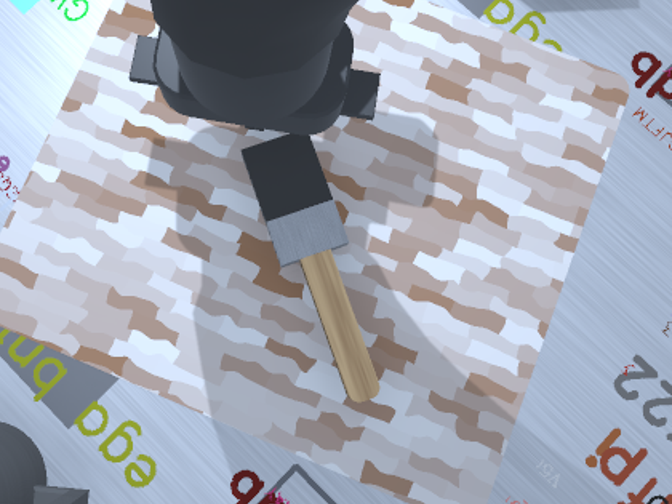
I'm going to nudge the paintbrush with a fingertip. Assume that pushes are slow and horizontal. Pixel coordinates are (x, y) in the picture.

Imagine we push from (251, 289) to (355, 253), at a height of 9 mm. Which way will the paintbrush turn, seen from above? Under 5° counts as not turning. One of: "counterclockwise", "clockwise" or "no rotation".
counterclockwise
